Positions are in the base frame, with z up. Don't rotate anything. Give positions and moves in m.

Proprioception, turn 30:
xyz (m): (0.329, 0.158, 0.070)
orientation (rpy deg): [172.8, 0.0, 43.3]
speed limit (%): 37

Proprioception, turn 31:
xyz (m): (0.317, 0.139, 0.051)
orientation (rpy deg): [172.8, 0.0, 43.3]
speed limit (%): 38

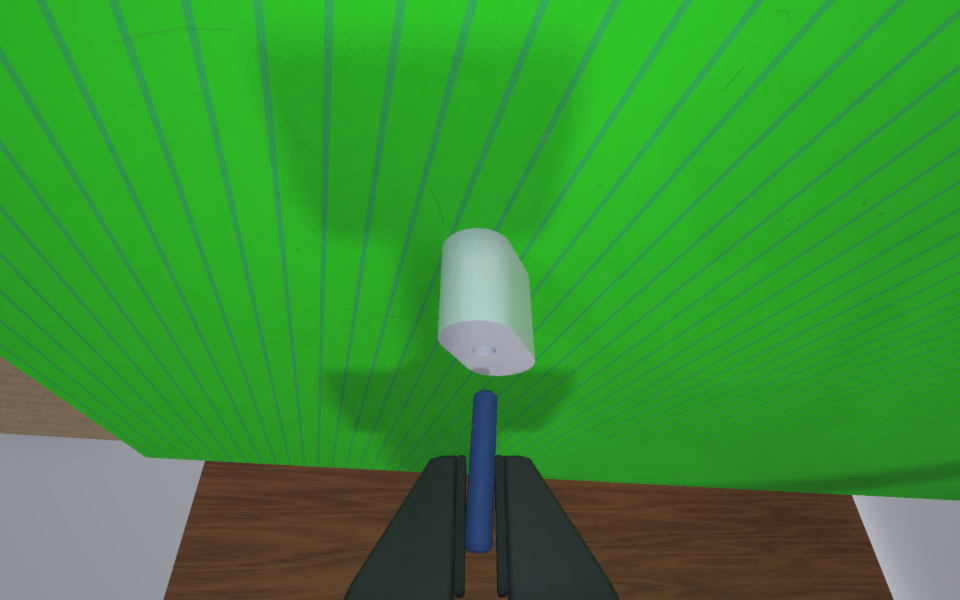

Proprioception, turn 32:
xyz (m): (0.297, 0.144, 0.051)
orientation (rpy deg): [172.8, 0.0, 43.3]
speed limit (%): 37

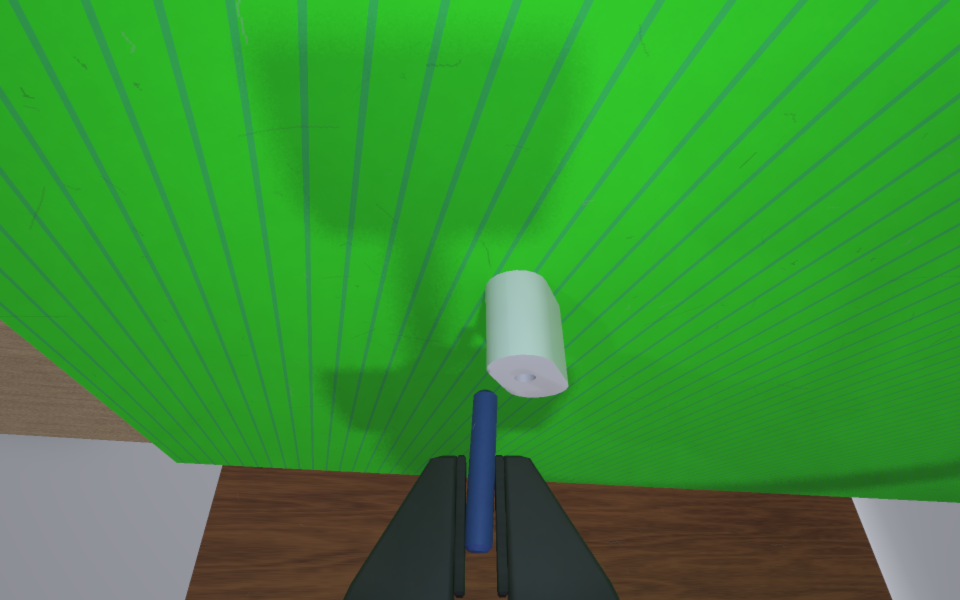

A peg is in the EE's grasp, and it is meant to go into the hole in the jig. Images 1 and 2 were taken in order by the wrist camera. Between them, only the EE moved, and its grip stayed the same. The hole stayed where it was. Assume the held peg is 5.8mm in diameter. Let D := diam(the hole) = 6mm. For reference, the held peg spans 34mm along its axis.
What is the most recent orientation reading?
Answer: [172.8, 0.0, 43.3]
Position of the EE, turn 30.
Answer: (0.329, 0.158, 0.070)
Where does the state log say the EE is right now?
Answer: (0.297, 0.144, 0.051)
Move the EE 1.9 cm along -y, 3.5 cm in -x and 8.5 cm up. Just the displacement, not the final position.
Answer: (-0.035, -0.019, 0.085)
